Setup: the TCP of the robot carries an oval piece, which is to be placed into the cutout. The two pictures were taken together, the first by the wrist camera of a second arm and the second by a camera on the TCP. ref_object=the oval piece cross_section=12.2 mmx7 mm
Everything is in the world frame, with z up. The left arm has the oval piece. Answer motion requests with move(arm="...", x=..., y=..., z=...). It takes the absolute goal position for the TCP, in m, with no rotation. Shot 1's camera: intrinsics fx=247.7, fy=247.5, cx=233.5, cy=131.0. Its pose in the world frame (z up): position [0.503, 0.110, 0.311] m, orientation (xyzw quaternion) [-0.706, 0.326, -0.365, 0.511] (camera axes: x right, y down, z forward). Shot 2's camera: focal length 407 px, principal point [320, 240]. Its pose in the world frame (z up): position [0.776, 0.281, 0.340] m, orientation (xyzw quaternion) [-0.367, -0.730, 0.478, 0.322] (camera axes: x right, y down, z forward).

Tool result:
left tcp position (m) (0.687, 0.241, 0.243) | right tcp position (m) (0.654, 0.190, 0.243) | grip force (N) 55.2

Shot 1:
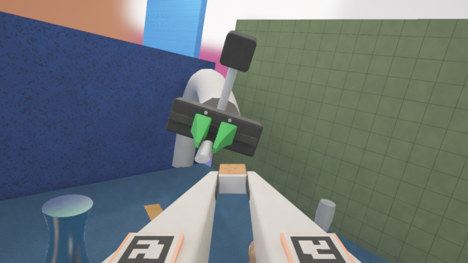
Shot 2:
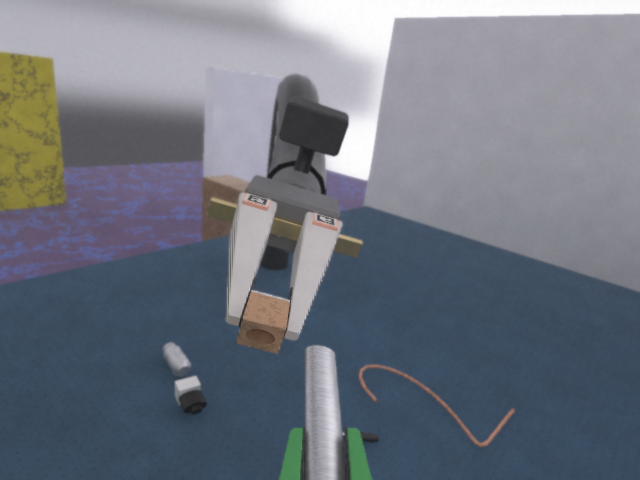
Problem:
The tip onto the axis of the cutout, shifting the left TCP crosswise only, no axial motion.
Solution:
move(arm="left", x=0.700, y=0.220, z=0.240)
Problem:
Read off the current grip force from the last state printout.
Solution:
55.2 N
